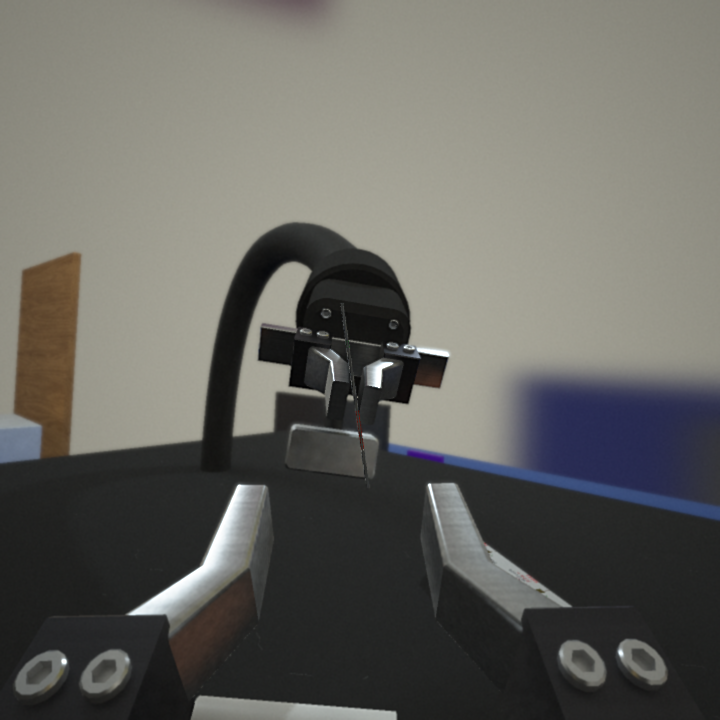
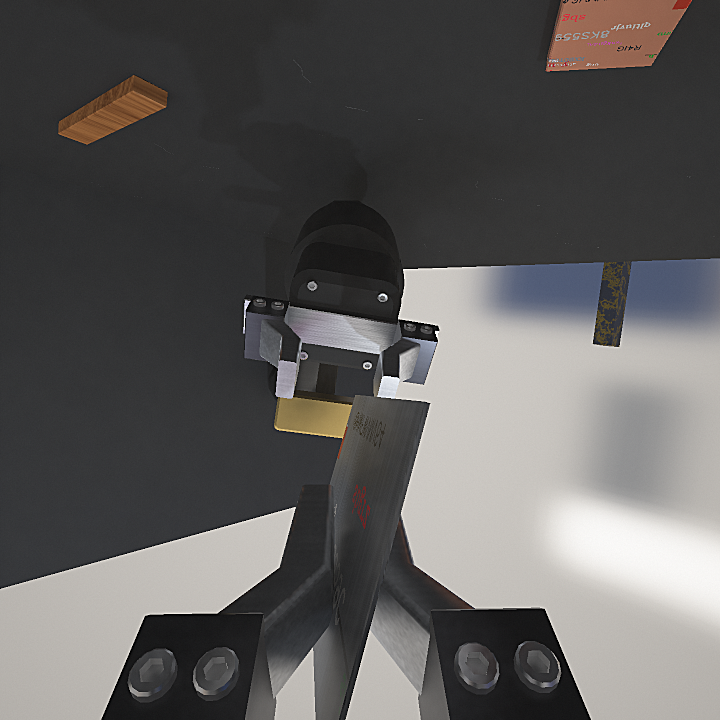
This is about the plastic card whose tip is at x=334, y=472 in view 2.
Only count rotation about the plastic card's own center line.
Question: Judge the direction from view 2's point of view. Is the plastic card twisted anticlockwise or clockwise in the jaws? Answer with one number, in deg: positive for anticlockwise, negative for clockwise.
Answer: -16
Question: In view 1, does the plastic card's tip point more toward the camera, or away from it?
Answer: toward
